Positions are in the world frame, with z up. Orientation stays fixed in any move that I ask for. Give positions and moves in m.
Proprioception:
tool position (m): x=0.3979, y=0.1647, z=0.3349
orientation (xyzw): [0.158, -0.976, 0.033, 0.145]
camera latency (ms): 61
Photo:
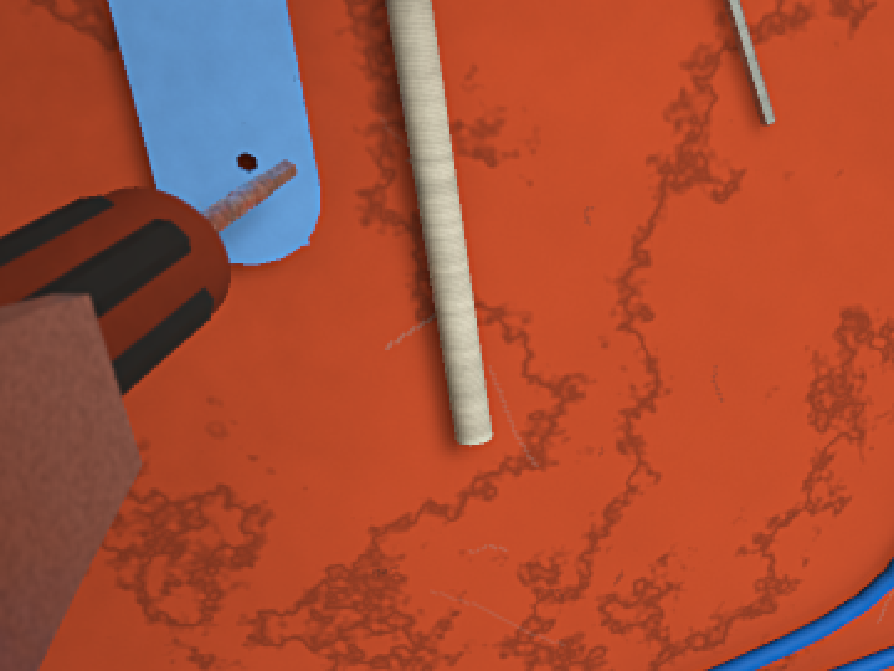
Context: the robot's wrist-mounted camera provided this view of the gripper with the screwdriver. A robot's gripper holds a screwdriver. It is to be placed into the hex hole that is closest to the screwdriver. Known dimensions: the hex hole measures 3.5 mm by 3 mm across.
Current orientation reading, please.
[0.158, -0.976, 0.033, 0.145]
